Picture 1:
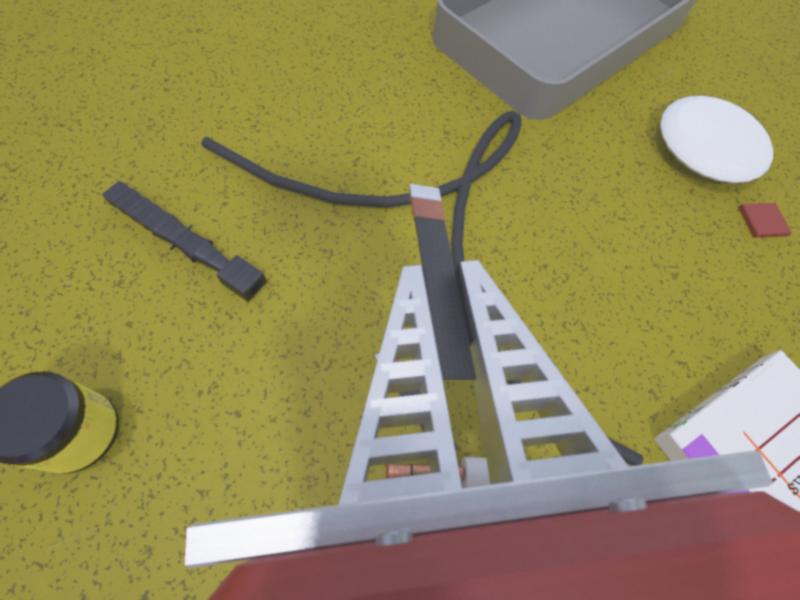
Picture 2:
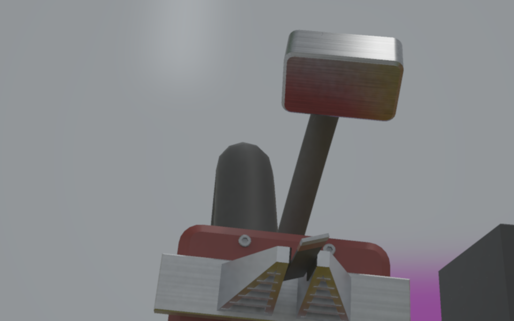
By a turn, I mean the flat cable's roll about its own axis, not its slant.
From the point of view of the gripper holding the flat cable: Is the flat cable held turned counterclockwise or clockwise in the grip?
Clockwise
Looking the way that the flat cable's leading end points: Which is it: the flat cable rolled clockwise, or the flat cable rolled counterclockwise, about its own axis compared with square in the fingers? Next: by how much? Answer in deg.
18 degrees clockwise
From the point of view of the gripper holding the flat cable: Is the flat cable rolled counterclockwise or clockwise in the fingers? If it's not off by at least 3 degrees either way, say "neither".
Clockwise
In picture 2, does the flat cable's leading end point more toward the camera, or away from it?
Toward
